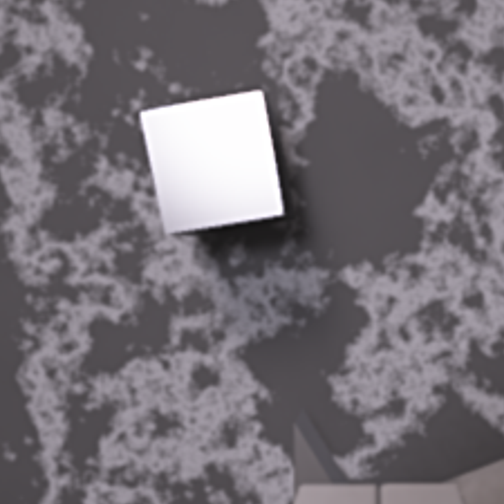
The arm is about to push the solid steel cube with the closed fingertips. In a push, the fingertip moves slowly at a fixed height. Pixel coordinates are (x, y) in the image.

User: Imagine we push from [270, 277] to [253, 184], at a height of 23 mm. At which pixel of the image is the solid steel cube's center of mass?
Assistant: [224, 170]

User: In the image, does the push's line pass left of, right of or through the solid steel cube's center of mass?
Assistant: Right of it

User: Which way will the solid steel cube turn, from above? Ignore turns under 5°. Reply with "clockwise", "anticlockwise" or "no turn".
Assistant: anticlockwise
